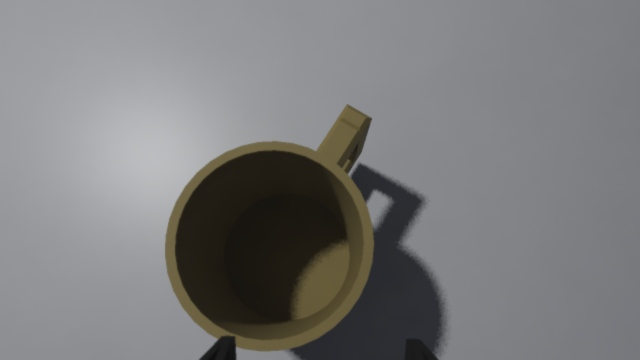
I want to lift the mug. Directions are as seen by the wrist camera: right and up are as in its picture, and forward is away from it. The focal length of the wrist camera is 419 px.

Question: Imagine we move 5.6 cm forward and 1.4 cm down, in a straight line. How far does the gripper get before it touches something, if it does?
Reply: About 1.8 cm

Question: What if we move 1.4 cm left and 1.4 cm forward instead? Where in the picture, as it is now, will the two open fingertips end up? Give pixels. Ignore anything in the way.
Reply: (201, 330) and (352, 332)
